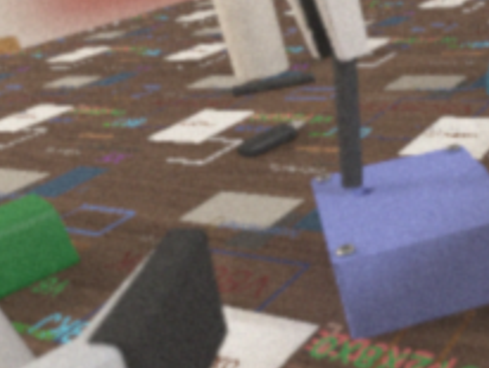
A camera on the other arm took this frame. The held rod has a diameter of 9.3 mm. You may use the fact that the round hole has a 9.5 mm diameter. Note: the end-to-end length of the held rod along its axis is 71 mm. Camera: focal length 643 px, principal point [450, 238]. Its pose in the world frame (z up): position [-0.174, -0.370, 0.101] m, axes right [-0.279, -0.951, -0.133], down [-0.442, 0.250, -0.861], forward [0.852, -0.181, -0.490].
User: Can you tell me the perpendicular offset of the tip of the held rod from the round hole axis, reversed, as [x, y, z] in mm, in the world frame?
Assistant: [-1.0, -3.4, 0.0]
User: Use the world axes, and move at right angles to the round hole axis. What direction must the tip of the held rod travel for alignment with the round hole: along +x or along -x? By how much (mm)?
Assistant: Hard to tell from this view: probably between 6 mm -x and 5 mm +x. A closer look or another angle would help.
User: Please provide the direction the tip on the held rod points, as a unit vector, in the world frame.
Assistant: [0.04, 0.15, -0.99]
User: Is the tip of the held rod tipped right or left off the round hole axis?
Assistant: left
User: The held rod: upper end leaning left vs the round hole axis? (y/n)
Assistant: no
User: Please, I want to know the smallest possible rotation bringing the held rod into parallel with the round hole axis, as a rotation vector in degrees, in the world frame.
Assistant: [-9, 2, 0]
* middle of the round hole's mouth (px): [362, 190]
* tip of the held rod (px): [352, 184]
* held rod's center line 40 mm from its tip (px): [346, 89]
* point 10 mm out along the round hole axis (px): [357, 168]
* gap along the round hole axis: 3 mm
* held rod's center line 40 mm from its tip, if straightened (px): [330, 90]
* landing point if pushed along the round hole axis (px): [353, 192]
